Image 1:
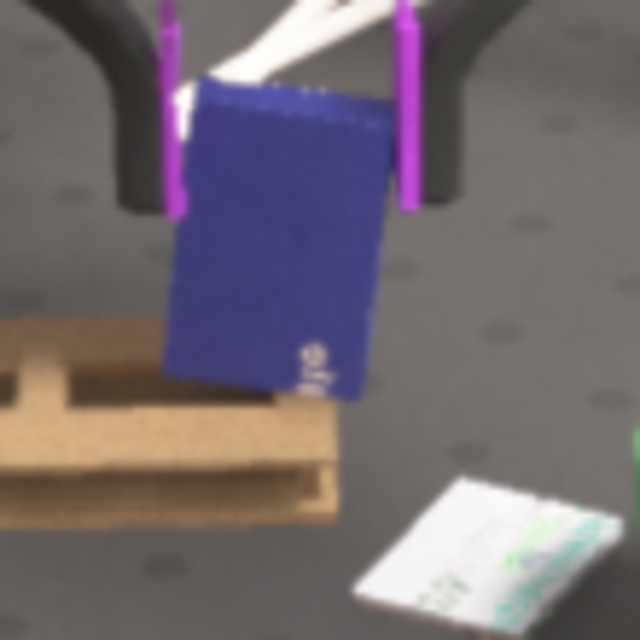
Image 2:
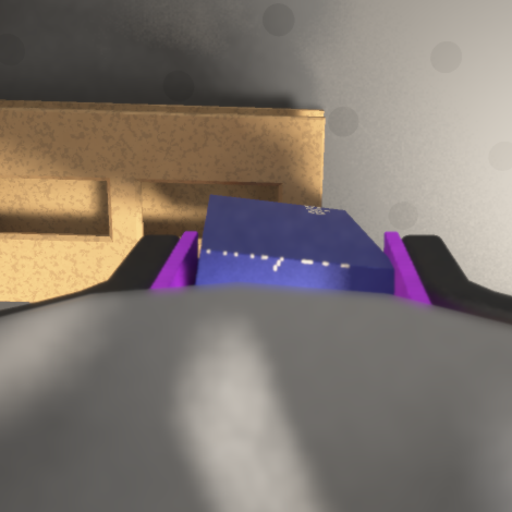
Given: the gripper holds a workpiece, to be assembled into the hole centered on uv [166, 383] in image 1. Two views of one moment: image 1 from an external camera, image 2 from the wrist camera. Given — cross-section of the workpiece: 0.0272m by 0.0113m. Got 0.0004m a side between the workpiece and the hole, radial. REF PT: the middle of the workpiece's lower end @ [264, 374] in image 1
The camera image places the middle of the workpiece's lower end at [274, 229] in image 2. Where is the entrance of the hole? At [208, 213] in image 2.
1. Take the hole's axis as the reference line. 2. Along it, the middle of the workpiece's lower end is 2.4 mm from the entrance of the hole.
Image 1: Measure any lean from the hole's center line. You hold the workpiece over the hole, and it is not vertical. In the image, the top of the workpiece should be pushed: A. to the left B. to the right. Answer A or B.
A
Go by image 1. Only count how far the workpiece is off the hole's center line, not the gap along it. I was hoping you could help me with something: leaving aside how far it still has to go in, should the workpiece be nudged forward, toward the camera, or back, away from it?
back
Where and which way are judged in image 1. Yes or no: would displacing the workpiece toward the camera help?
No
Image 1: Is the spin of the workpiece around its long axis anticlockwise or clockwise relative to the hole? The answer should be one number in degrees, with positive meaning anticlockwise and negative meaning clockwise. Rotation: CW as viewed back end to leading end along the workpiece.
-7
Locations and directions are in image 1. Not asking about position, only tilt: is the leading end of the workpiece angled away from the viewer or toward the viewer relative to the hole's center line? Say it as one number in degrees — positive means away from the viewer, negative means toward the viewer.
-7
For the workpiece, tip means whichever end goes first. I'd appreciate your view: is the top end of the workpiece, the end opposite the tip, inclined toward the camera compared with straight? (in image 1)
No
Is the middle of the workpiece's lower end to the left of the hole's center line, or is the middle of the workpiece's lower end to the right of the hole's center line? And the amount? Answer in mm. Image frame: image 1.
right, 13.5 mm
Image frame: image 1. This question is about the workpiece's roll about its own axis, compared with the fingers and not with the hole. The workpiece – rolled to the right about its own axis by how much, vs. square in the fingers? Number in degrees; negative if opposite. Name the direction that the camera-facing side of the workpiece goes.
-8
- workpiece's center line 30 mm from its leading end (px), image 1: [287, 166]
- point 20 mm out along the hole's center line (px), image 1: [161, 253]
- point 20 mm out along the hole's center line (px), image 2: [190, 252]
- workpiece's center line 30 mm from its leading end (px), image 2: [289, 277]
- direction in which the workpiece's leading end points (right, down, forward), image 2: [-0.13, -0.11, 0.99]
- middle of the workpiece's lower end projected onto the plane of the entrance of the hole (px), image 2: [275, 225]
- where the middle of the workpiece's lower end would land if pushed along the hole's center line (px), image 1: [265, 389]
